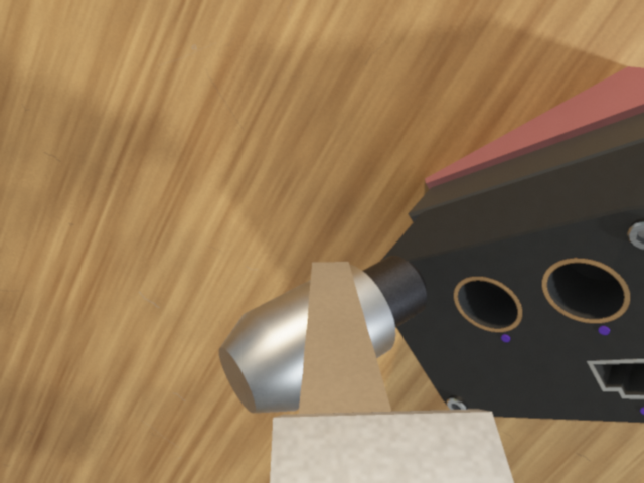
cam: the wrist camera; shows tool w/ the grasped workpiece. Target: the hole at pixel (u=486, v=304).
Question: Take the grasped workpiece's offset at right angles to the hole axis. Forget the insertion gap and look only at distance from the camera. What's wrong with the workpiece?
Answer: Too close to the camera.
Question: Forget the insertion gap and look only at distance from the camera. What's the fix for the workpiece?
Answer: Move it away from the camera.
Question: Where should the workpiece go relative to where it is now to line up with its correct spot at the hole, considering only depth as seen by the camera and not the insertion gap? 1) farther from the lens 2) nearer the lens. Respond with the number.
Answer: 1
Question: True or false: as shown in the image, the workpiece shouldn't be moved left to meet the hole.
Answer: True
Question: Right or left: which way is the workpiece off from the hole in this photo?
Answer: It's off to the left.
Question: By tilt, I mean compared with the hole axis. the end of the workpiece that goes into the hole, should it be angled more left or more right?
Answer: left
